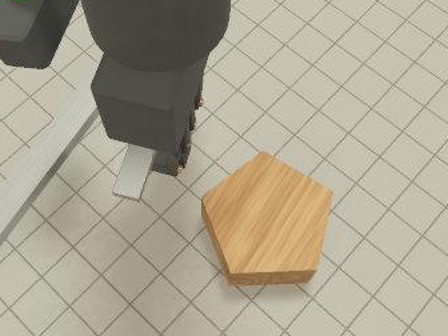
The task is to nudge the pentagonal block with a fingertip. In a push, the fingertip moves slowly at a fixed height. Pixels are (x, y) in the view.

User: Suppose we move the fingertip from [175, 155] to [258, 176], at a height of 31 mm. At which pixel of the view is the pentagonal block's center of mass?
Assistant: [266, 223]

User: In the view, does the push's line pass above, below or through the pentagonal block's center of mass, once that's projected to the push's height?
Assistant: Above it

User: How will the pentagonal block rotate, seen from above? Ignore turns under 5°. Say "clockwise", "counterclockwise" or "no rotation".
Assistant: clockwise
